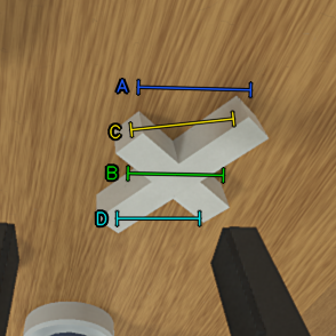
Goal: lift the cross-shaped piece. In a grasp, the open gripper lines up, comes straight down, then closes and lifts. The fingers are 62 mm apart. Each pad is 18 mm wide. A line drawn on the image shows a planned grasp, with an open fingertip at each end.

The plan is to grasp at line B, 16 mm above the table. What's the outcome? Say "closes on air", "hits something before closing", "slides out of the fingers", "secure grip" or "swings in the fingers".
secure grip
